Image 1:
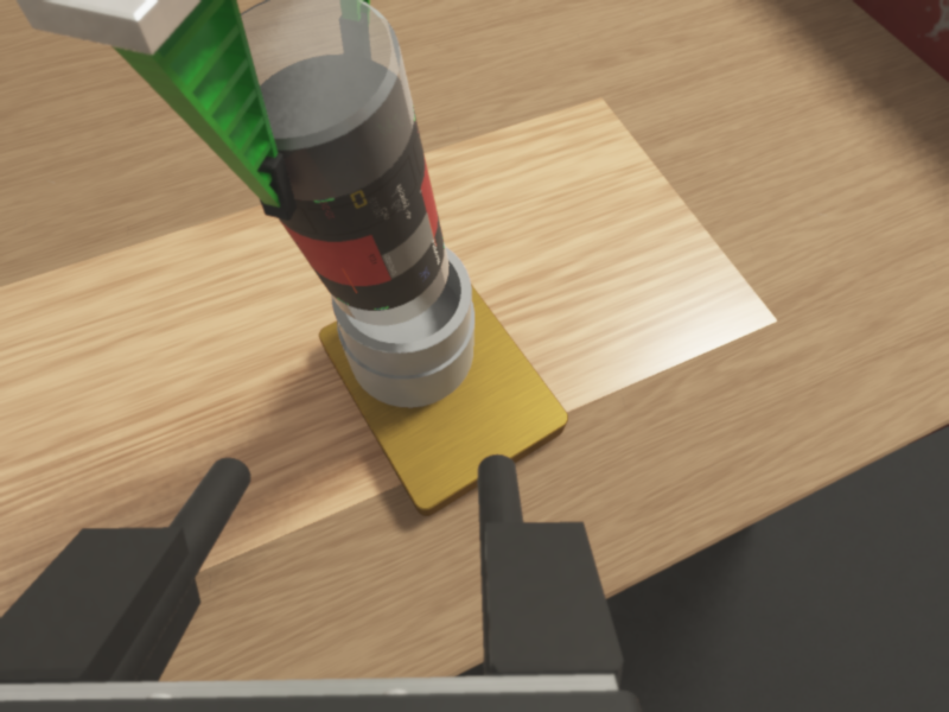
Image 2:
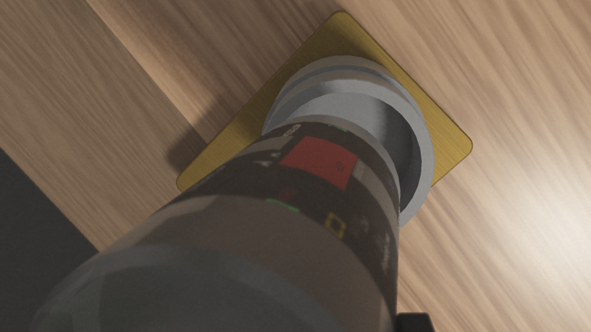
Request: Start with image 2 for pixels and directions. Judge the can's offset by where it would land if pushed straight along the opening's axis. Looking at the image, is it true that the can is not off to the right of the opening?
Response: Yes
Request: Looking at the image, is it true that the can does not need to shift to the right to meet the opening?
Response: No
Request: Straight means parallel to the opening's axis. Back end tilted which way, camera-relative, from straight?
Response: Toward the camera.
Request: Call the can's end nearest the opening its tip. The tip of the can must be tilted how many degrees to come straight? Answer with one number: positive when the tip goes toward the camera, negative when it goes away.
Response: +4°
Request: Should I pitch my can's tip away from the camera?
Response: No.
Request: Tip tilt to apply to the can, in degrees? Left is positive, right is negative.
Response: +7°
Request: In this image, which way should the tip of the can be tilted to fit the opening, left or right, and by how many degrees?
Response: Left, 7 degrees
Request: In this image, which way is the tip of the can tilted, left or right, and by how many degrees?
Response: Right, 7 degrees
